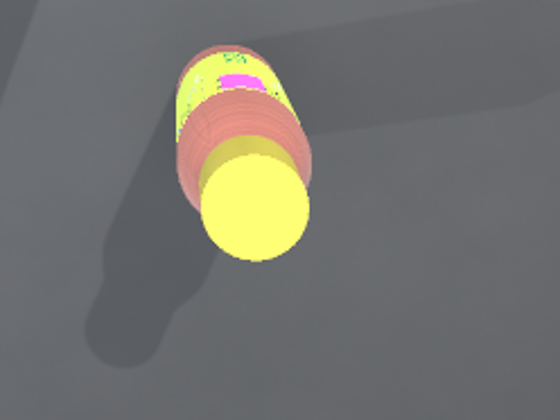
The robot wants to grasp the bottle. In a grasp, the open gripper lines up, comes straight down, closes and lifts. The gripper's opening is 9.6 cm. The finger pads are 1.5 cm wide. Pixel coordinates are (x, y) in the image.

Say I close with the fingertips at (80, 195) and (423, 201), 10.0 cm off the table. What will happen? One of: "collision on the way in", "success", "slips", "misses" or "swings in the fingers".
success
